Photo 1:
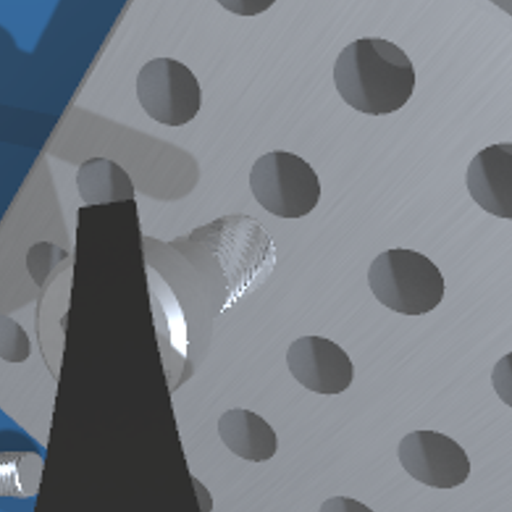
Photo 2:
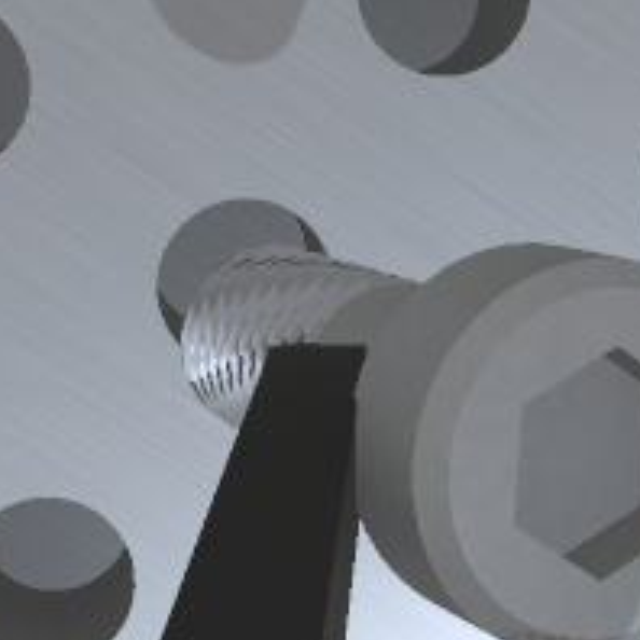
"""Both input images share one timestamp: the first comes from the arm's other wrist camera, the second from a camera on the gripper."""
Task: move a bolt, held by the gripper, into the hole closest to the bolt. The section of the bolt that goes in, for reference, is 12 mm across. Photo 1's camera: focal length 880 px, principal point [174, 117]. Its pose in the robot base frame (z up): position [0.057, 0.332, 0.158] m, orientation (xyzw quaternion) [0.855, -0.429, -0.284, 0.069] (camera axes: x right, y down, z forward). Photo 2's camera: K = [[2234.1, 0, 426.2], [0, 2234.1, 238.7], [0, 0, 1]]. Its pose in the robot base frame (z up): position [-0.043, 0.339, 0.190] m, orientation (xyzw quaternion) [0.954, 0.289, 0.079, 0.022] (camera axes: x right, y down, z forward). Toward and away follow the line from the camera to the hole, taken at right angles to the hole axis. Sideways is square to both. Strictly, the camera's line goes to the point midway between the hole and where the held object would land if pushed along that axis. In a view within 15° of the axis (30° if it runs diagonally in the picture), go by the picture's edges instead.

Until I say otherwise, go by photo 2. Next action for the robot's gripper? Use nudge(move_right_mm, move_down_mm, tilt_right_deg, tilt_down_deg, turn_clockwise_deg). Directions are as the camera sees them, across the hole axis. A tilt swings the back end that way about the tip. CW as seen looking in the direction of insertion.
nudge(0.0, -0.8, -17, -1, 0)
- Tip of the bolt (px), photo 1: [239, 251]
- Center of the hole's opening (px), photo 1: [284, 185]
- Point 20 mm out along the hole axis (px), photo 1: [242, 240]
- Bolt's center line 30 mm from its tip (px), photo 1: [154, 303]
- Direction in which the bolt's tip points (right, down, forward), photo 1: [0.41, -0.07, 0.91]
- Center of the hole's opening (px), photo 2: [245, 286]
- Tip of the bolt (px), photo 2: [266, 338]
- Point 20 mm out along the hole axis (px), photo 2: [263, 320]
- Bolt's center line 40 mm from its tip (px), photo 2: [578, 452]
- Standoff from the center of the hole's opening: 23 mm
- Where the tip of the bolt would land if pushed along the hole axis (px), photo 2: [245, 296]
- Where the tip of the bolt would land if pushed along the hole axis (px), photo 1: [288, 185]
